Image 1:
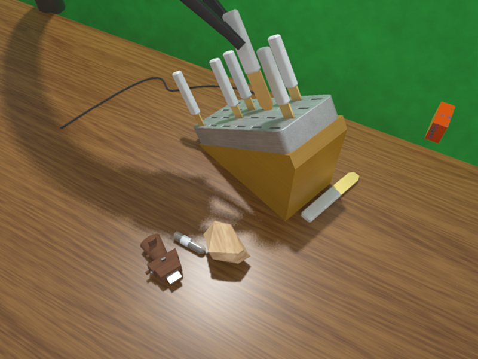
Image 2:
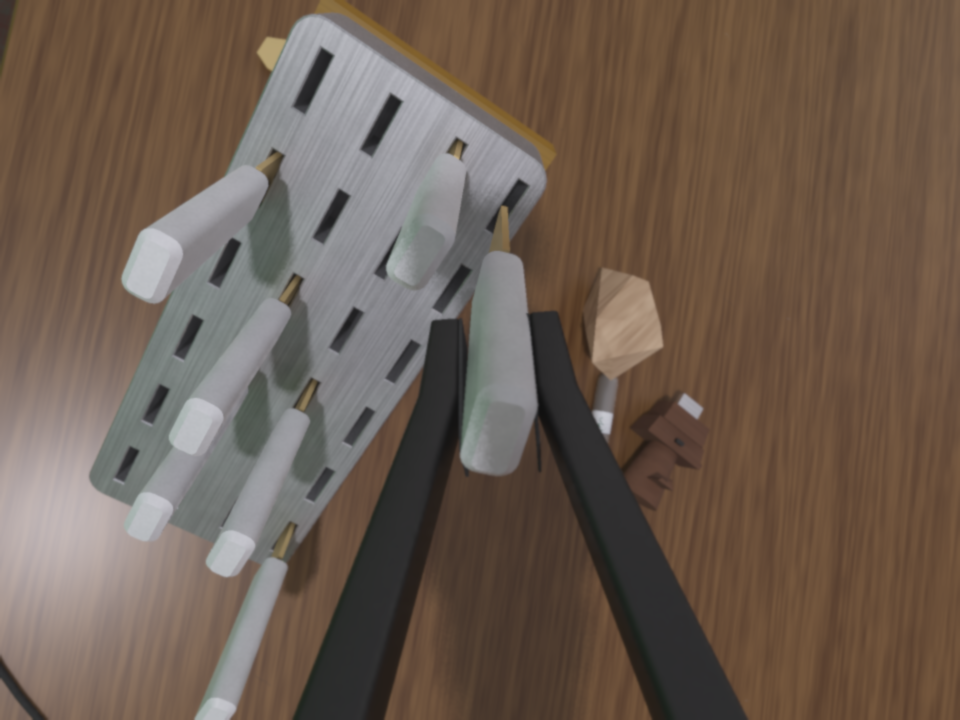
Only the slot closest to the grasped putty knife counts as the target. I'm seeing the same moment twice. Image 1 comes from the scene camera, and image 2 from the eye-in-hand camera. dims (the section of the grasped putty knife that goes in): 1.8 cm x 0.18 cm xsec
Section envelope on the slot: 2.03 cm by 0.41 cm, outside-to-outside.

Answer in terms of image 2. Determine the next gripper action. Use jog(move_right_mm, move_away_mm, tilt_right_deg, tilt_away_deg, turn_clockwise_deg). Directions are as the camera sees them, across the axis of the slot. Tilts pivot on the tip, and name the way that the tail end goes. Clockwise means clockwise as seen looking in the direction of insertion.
jog(3.4, -0.1, 0, 0, 19)
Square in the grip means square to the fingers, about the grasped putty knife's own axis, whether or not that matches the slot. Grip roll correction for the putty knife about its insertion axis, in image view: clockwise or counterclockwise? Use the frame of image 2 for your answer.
counterclockwise
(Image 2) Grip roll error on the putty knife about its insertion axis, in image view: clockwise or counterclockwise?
clockwise
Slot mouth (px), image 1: (274, 127)
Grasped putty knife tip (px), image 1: (268, 110)
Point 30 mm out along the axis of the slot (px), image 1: (265, 104)
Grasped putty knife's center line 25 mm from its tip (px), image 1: (260, 90)
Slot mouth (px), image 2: (506, 208)
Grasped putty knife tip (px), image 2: (496, 227)
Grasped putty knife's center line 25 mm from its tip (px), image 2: (496, 254)
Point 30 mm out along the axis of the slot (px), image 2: (508, 235)
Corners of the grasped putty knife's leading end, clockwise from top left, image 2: (499, 211), (502, 212), (494, 242), (491, 241)
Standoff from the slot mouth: 21.0 mm
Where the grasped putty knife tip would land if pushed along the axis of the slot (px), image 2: (496, 208)
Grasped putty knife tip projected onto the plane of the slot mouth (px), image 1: (275, 126)
